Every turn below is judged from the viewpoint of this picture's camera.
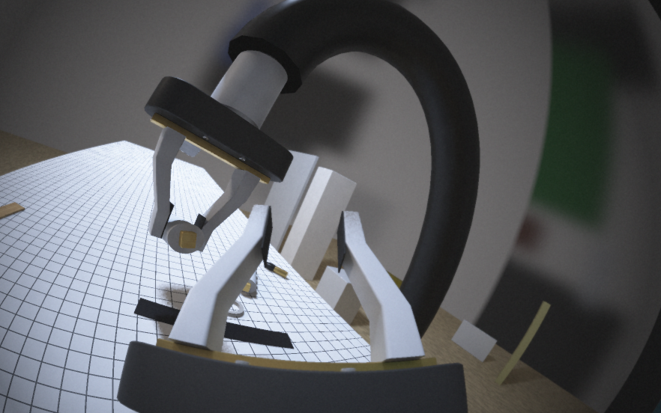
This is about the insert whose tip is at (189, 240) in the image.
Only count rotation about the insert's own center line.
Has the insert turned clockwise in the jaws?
No
